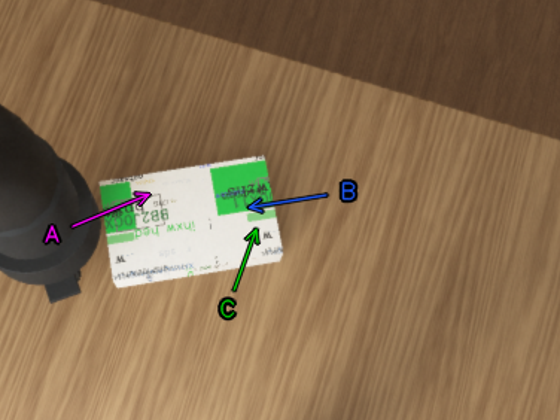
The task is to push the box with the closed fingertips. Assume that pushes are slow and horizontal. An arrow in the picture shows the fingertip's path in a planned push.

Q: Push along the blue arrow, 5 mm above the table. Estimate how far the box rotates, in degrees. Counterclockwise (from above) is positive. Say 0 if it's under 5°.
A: 0
